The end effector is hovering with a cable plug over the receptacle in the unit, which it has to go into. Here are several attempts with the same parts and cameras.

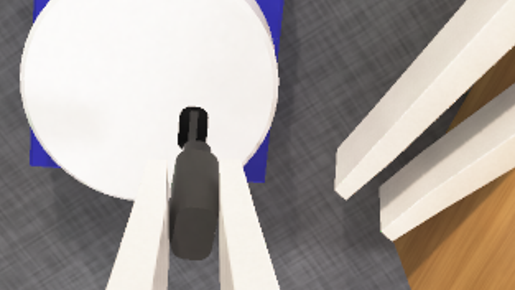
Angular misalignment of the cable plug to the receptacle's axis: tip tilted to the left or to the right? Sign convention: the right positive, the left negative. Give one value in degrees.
-2
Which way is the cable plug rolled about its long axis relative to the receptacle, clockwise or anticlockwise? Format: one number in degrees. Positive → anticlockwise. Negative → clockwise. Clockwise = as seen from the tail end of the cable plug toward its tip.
-5
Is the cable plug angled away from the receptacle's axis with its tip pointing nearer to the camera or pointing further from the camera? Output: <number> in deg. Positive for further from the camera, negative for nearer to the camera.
-1
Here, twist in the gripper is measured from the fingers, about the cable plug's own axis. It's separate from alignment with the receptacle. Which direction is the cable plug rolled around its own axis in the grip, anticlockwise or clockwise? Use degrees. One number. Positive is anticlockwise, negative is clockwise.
-9
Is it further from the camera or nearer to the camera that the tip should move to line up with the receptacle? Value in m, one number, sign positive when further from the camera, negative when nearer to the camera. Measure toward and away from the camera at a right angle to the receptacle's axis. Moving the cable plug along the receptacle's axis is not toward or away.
-0.0011
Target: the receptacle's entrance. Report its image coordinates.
x=192, y=129
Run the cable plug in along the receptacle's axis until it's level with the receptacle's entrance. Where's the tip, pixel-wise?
x=196, y=133
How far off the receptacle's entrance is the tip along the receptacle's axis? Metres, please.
0.0160 m

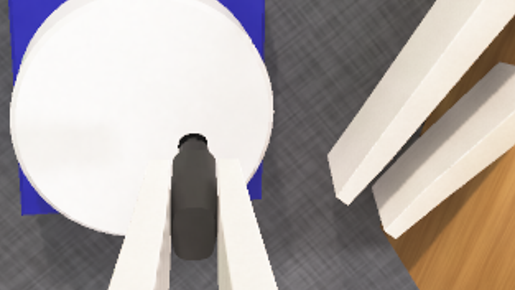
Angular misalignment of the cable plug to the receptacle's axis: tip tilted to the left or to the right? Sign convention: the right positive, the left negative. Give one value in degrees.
7
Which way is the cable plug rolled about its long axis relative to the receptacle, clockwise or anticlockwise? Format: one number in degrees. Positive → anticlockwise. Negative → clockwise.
0
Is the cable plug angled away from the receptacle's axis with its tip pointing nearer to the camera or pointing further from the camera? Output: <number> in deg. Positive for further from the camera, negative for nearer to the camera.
-1
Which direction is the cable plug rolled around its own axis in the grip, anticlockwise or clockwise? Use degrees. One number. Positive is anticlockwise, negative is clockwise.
0
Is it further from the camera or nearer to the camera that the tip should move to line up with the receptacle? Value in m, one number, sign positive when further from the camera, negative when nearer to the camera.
0.0045
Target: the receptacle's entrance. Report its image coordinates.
x=192, y=156
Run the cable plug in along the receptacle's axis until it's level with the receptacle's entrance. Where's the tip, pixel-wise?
x=188, y=140
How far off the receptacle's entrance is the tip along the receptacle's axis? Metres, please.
0.0125 m

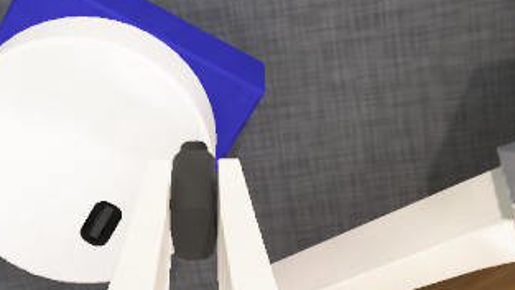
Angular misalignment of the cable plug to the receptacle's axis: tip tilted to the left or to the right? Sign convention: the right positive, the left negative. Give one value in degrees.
-4
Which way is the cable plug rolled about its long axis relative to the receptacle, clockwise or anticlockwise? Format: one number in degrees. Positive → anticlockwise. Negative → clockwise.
30
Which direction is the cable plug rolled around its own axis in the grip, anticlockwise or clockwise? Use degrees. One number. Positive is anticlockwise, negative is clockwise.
2
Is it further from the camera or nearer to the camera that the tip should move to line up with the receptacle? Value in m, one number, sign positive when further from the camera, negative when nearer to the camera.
0.0216
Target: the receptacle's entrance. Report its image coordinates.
x=101, y=223
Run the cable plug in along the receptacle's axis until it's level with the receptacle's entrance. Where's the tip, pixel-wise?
x=194, y=162
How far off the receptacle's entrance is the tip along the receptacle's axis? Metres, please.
0.0004 m

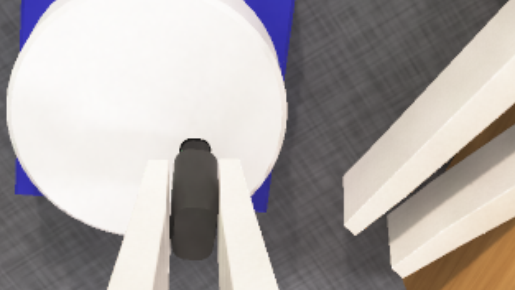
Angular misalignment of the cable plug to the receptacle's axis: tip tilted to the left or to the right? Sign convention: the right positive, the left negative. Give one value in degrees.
0
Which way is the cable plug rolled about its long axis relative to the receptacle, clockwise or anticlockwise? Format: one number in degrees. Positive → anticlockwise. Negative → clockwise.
0
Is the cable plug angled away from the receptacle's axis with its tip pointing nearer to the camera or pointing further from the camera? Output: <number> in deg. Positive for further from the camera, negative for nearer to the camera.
1
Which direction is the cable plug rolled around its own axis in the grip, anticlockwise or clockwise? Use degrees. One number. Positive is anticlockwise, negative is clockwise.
-5
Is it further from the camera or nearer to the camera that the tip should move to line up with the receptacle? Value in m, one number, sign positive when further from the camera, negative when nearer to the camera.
0.0000
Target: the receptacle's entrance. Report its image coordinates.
x=194, y=162
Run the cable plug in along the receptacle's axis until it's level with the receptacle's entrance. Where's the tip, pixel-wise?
x=194, y=162
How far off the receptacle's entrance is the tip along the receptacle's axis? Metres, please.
0.0002 m

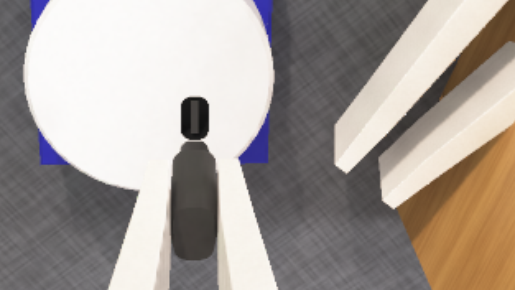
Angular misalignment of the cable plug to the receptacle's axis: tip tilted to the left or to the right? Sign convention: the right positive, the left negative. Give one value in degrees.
0
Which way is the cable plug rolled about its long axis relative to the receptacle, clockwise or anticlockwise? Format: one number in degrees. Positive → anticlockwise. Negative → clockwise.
0
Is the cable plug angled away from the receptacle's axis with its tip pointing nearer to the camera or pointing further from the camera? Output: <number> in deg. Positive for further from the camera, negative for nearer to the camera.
0
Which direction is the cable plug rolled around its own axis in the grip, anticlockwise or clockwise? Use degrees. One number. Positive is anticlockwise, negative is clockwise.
0
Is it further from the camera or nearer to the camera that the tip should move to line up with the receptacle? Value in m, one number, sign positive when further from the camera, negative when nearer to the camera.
0.0000
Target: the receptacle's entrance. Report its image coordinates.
x=194, y=118
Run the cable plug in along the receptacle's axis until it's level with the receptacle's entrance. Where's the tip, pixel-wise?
x=194, y=118
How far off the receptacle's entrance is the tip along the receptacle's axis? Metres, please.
0.0241 m

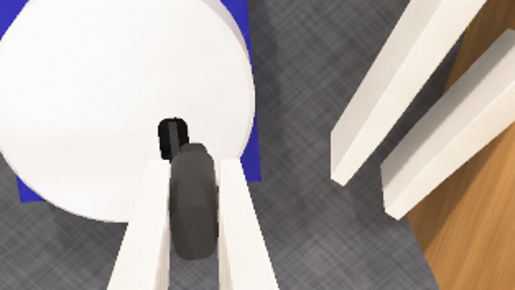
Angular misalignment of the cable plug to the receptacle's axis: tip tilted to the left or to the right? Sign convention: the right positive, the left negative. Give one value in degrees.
0
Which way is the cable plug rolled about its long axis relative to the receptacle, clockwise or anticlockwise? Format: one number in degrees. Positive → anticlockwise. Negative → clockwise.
1
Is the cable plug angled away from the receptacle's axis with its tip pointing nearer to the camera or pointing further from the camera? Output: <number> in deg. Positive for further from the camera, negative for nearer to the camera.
1
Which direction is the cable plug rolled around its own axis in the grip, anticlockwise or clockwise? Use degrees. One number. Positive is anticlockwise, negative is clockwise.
6
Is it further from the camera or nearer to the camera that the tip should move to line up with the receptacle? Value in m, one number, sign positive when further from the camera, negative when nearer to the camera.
-0.0015
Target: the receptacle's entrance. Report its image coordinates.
x=174, y=141
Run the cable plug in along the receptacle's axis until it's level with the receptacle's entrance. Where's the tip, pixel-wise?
x=194, y=147
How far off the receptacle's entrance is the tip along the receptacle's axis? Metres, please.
0.0093 m

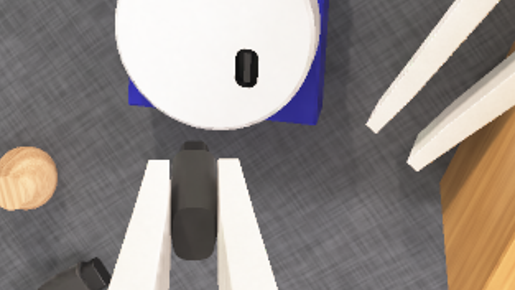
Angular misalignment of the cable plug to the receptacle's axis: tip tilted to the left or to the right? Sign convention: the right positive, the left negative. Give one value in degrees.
-14
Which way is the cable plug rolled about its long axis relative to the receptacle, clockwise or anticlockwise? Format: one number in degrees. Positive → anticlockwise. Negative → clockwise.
1
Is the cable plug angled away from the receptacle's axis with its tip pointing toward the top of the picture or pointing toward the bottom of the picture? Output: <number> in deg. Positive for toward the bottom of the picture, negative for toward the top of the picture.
-6
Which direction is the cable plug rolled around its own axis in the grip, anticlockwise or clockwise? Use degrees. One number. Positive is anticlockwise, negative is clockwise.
0
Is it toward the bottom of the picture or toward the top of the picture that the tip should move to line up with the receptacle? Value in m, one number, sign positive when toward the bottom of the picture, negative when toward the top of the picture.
-0.0038
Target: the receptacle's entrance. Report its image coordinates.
x=246, y=68
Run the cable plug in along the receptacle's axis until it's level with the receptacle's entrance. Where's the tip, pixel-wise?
x=249, y=80
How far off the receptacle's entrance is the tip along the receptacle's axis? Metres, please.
0.0673 m

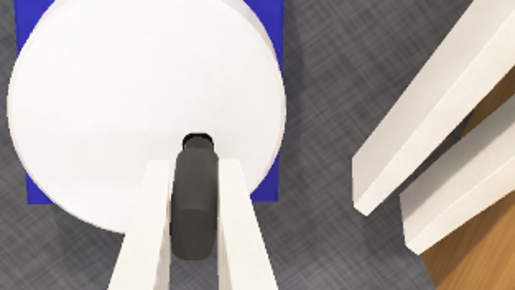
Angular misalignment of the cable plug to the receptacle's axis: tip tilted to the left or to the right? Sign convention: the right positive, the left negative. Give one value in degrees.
2
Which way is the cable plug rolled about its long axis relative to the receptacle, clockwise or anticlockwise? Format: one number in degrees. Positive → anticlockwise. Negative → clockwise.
-3
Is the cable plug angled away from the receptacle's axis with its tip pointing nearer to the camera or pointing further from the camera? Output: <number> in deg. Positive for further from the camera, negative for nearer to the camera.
-2
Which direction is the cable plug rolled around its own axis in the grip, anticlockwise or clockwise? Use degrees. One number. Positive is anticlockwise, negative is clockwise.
-3
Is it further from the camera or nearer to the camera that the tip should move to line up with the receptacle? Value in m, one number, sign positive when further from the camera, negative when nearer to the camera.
-0.0001
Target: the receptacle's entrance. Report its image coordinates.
x=197, y=156
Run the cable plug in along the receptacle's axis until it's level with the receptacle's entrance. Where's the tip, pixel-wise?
x=198, y=156
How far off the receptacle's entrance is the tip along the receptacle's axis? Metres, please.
0.0015 m
